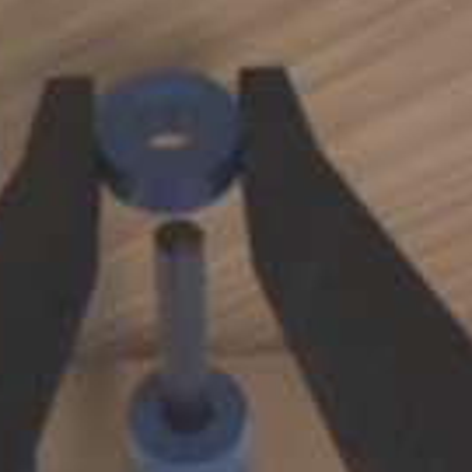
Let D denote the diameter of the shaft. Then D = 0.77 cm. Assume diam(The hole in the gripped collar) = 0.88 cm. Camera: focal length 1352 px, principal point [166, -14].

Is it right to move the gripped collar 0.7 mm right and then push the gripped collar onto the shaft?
No. Swing the gripped collar's rear end 6 degrees away from the camera, pivoting on its leading end. Then make that move, and guide it straight on.

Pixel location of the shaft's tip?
[178, 230]

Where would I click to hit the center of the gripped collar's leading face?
[169, 158]

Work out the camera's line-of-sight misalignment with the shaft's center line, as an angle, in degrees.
43

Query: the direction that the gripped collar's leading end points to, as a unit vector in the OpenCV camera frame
[0.03, 0.73, 0.68]

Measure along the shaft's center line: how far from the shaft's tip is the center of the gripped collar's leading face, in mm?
14.9 mm

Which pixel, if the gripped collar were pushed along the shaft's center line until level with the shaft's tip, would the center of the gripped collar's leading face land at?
[173, 231]
